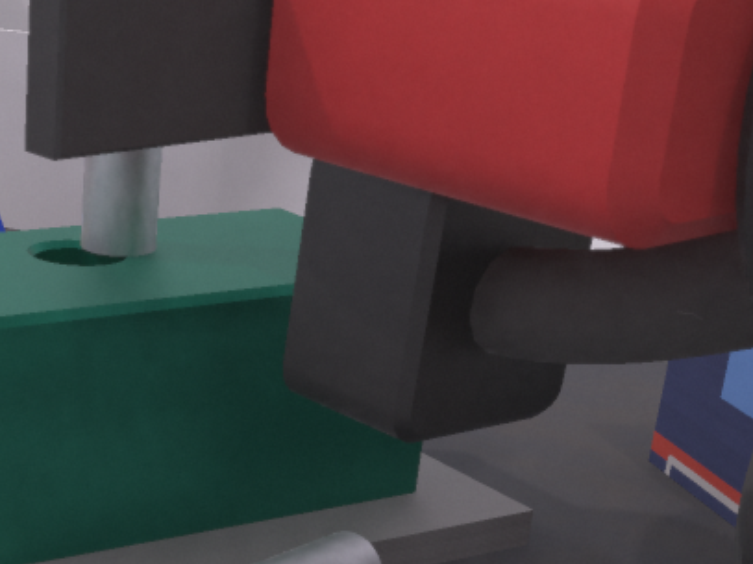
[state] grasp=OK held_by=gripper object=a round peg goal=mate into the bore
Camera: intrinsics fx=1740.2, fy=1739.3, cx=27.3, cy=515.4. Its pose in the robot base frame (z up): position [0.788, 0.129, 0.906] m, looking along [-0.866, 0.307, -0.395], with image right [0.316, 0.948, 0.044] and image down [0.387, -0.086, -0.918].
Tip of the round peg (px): [118, 246]
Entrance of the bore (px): [77, 252]
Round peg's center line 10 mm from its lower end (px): [121, 184]
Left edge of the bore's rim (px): [33, 250]
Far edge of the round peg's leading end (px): [118, 236]
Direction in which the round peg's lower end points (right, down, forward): [-0.03, 0.91, 0.41]

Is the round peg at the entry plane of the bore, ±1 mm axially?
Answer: Yes
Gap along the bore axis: 0.3 mm
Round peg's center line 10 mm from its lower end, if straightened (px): [122, 183]

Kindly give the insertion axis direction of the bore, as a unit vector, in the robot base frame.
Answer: [0.00, 0.00, -1.00]

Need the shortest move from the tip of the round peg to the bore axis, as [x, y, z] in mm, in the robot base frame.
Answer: [1.8, -7.6, 0.0]

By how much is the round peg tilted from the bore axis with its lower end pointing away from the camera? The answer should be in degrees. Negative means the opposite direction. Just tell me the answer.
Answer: +1

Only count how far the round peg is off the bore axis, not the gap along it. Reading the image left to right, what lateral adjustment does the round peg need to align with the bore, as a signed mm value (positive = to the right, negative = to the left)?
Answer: -6.4 mm

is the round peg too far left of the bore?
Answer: no

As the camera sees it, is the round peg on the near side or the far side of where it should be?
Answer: the far side

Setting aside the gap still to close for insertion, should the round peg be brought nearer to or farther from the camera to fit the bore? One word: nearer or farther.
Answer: nearer

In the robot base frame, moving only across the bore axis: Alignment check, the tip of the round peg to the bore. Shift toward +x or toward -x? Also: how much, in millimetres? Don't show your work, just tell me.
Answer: +x, 1.8 mm
